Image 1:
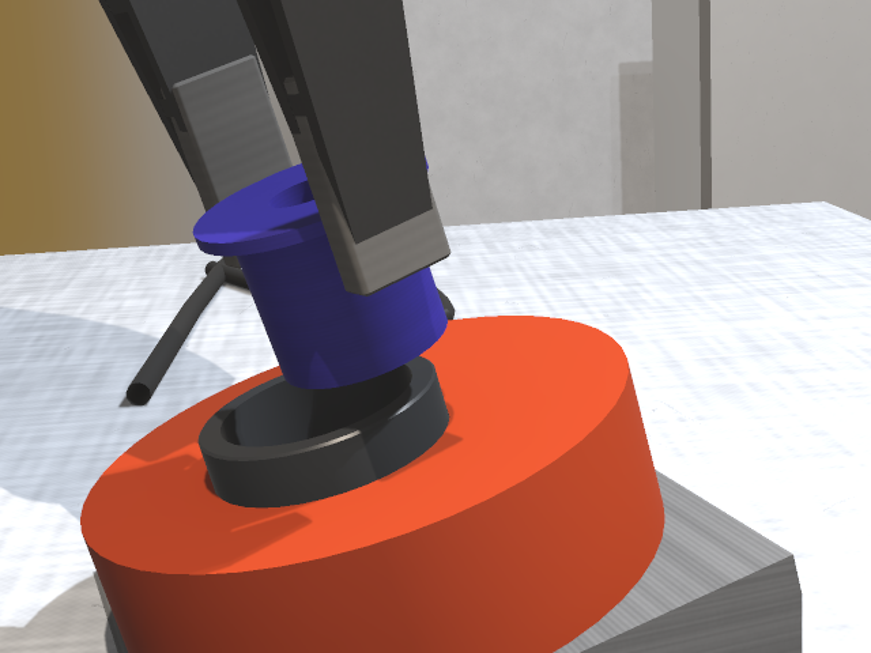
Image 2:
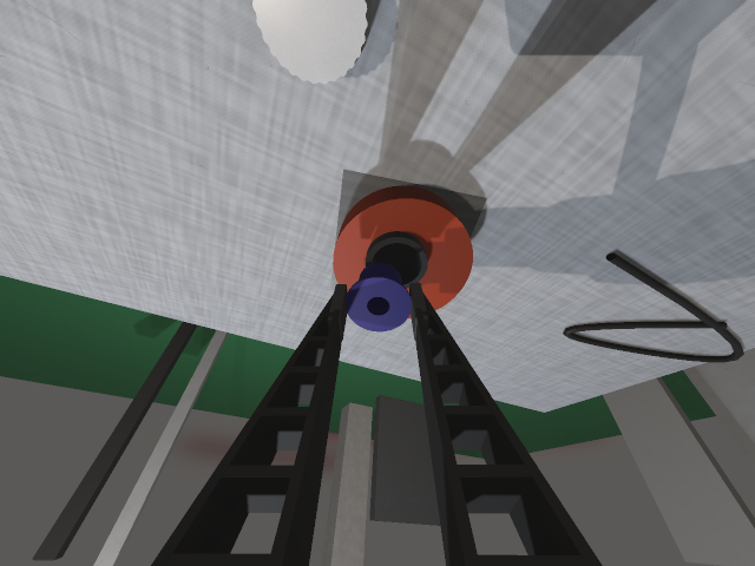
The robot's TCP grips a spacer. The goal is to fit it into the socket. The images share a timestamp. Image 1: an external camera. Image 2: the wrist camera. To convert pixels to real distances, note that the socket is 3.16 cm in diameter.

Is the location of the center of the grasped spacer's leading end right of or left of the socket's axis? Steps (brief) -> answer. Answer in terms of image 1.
Leading end at [365, 345], socket at [316, 400]
Gap along the axis ≈ 8.5 mm
Pushed straight in, it lands at [380, 396]
Its miss has a component of 62.8 px right
Scale that way ≈ 6.43 px/mm
Offset = 62.8 / 6.43 = 9.8 mm
Answer: Right
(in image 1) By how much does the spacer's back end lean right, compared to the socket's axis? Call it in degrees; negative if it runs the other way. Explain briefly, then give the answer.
Leading end at [365, 345]
20 mm back along its center line: [321, 226]
If it were straight, that would be at [327, 222]
The difference has a component of 6.9 px left
At about 6.79 px/mm, that's 6.9 / 6.79 = 1.0 mm
Its back end leans asin(1.0 / 20) = 3° that way, so its leading end points right
Answer: -3
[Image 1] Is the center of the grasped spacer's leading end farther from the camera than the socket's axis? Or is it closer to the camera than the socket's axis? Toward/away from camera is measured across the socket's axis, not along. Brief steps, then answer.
Image 1: leading end at [365, 345], socket at [316, 400]
Image 2: leading end at [380, 281], socket at [396, 265]
Let g be the gap along the axis, d the offset away from image 1's camera, and s the offset to the right in image 1
s ≈ 9.8 mm
In image 1 it looks 5.7 mm out along the axis: 0.95 g + 0.32 d - 0.01 s = 5.7
In image 2 it looks -10.9 mm across the axis (right is positive): 0.88 d - 0.48 s = -10.9
Solving: g = 8.5 mm, d = -7.0 mm
Answer: Closer
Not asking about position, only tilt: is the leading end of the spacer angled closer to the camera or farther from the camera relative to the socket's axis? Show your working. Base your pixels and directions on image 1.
If it were straight, the spacer would be seen about 73° from end-on
It's seen about 69° from end-on
Its back end leans 73 - 69 = 4° closer to the camera, so its leading end points farther from the camera
Answer: Farther
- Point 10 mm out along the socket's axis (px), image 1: [297, 343]
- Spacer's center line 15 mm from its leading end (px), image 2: [379, 295]
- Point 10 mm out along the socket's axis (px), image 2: [397, 274]
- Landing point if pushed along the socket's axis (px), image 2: [380, 274]
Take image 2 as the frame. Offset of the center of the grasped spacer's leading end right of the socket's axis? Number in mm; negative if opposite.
-10.6
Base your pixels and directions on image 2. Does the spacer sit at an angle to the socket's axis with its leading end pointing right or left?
Right
